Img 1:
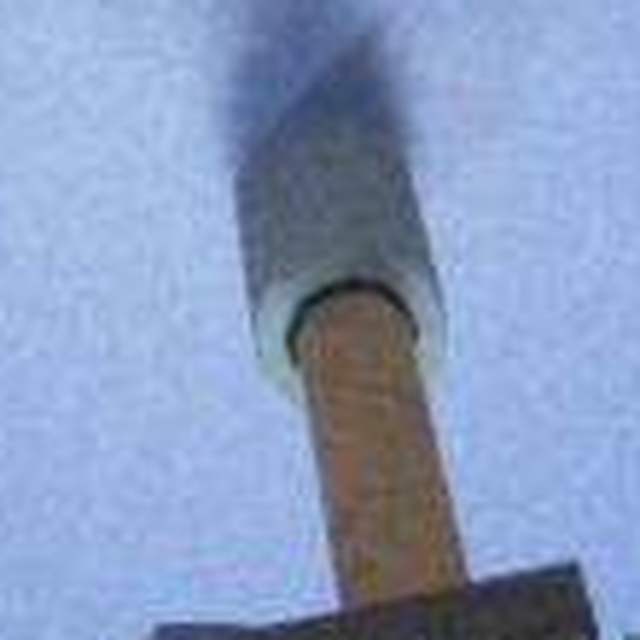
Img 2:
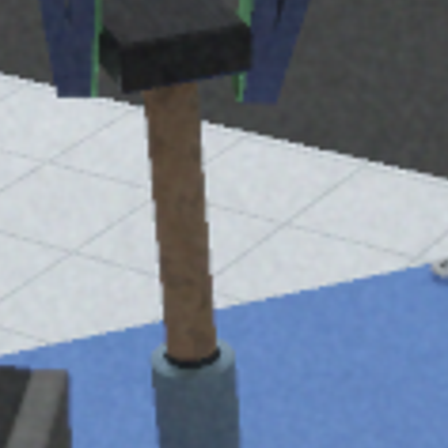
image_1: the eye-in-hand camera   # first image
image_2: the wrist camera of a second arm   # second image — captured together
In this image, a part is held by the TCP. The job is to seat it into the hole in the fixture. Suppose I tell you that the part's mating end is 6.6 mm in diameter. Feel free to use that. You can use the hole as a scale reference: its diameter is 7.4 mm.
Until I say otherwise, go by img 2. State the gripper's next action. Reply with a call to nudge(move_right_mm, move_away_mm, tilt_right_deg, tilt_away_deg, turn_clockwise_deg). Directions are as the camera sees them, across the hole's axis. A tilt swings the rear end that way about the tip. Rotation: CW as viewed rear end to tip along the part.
nudge(0.1, 0.0, 0, 0, 0)
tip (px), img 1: [354, 345]
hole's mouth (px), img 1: [351, 337]
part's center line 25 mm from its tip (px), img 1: [401, 576]
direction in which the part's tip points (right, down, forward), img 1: [-0.17, -0.41, 0.90]
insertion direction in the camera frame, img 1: [-0.17, -0.40, 0.90]
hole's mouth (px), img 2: [192, 354]
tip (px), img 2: [191, 347]
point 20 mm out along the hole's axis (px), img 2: [181, 214]
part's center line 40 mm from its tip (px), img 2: [167, 51]
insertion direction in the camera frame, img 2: [0.04, 0.79, 0.61]
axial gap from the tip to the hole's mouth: 1.1 mm
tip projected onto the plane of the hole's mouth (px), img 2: [192, 354]
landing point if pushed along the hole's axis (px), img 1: [352, 337]
